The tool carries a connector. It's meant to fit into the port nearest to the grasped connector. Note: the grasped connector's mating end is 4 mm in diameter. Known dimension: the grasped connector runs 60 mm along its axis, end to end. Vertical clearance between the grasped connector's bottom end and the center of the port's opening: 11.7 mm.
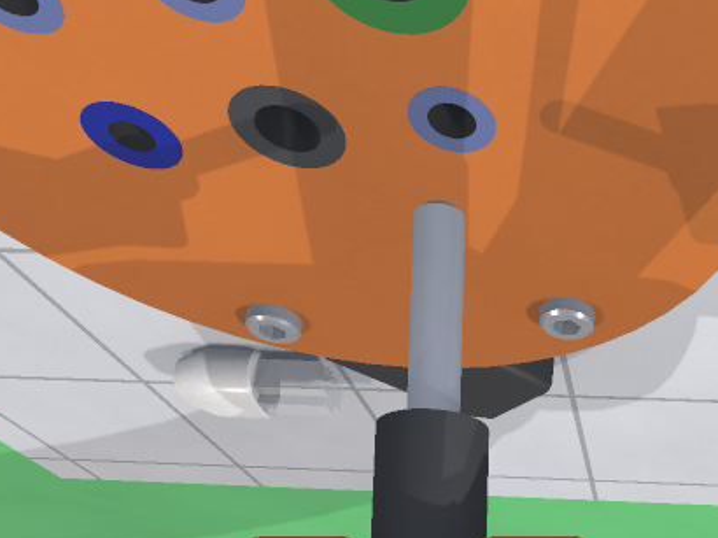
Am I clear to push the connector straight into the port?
No. Tilt the connector's rear end 5° to the left and 4° nearer to the camera, pivoting on its leading end. Move the connector 4.0 mm further from the camera. Then push it straight in.
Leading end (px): [440, 210]
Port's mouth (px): [452, 120]
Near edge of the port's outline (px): [454, 103]
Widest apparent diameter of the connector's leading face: 36 px
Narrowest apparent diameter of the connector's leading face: 19 px
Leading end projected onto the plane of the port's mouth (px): [456, 87]
